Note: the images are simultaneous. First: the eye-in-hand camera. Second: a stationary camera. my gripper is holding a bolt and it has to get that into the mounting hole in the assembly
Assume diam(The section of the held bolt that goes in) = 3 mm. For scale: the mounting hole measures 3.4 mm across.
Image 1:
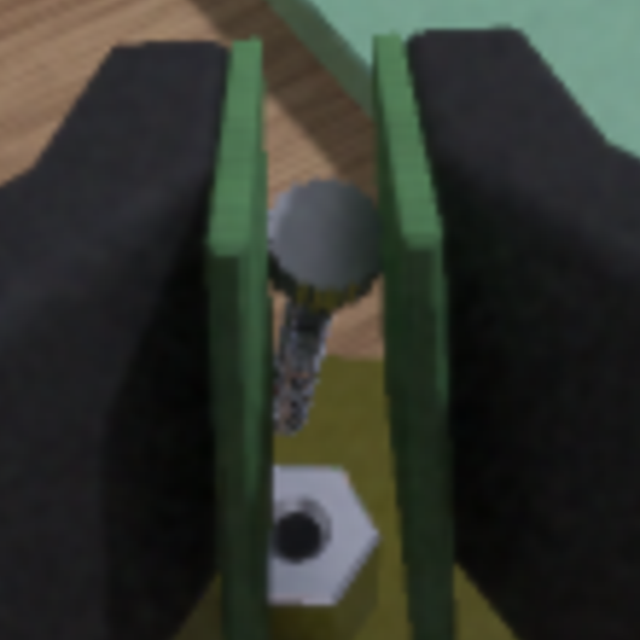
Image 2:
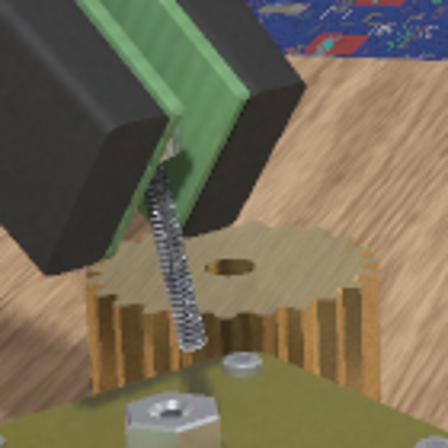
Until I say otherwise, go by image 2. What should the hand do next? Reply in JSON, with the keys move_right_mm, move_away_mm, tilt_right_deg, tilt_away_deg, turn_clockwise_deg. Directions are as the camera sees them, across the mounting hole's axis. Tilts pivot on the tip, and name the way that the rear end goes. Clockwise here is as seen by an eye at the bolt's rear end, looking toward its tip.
{"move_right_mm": -2.7, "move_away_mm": 2.2, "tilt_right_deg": 10, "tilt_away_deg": -2, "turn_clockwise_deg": 0}

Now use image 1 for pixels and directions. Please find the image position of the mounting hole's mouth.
(296, 529)

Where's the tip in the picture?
(285, 414)

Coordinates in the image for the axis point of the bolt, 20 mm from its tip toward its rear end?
(320, 260)

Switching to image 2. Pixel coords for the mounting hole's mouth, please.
(171, 409)

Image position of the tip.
(193, 345)

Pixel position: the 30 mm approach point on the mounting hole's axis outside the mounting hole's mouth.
(154, 133)

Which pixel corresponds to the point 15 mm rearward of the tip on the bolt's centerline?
(160, 208)

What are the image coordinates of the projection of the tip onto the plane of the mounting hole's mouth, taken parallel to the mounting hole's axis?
(197, 415)

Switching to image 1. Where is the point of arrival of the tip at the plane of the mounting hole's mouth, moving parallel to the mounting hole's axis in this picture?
(285, 482)
